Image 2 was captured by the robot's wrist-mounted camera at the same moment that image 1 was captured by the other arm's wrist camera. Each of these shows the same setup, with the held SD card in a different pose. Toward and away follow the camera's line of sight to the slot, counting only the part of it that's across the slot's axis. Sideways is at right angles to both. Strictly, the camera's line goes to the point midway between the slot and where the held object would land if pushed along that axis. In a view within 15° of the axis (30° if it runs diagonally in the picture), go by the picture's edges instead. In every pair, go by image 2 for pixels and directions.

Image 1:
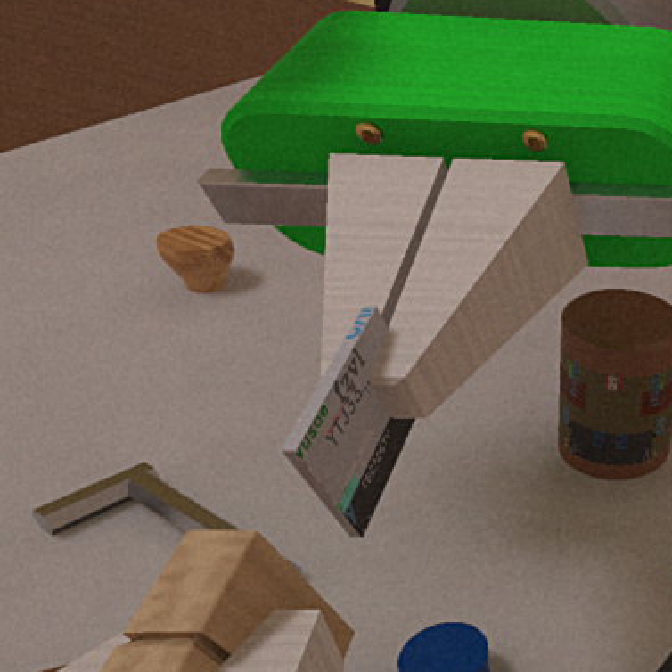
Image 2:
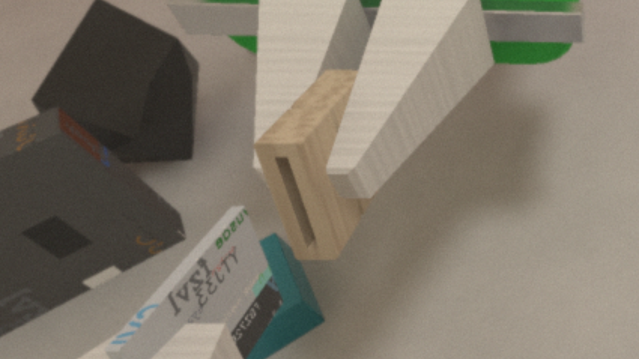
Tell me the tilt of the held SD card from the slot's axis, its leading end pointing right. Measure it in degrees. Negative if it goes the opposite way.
0.0
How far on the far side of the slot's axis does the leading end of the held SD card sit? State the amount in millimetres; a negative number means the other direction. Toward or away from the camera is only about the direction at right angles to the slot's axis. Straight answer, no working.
0.0

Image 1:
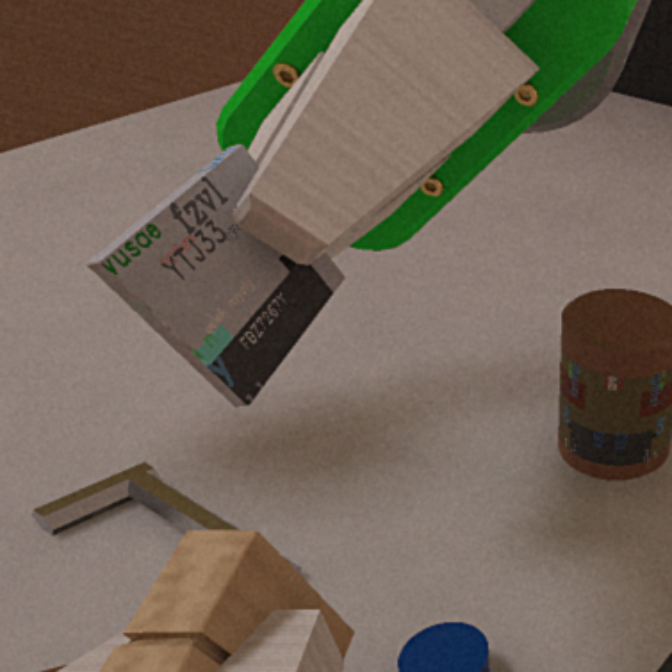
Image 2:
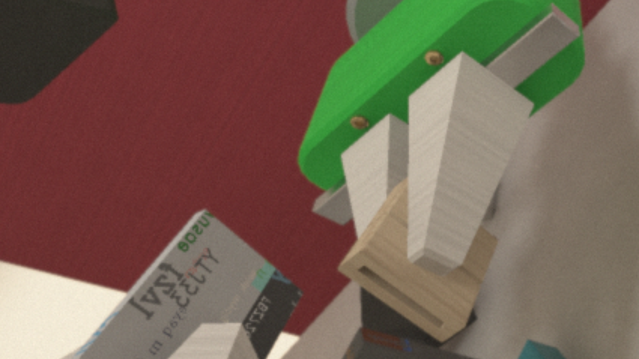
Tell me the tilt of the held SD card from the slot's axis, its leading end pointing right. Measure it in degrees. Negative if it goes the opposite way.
-5.8
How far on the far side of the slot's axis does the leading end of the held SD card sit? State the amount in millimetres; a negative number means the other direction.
-13.0

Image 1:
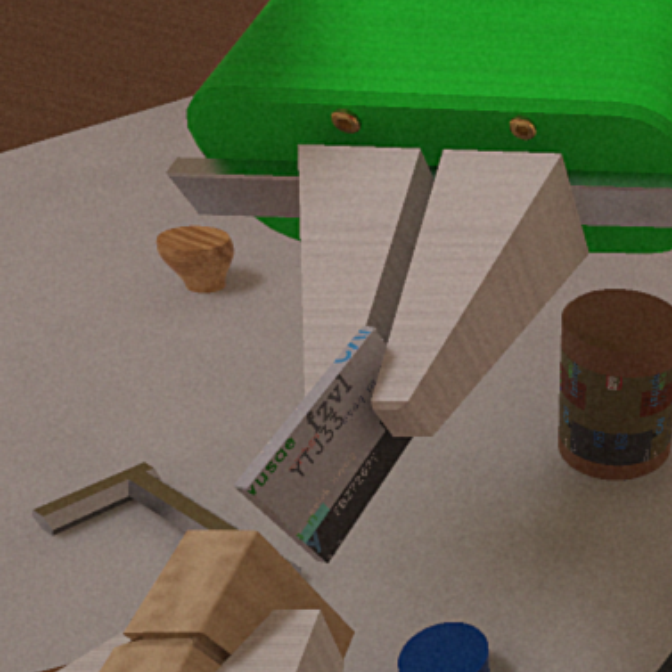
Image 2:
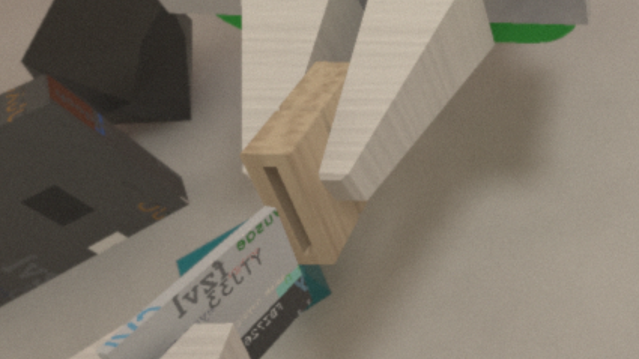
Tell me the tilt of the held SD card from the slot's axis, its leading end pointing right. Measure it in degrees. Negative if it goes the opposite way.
12.8

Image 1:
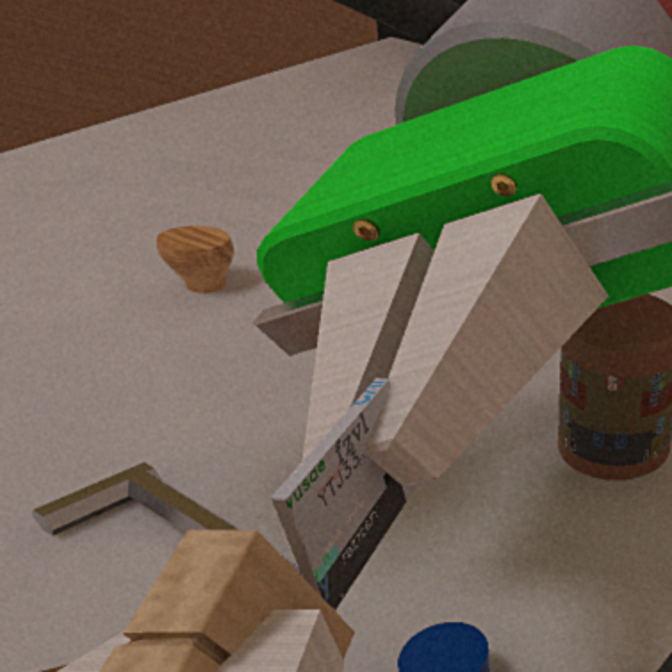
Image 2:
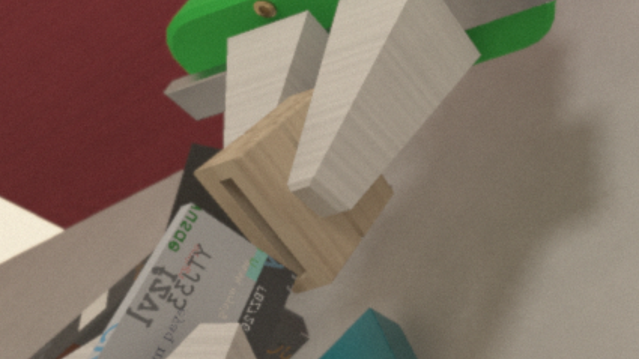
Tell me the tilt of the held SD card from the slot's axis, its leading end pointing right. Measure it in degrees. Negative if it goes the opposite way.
-14.0
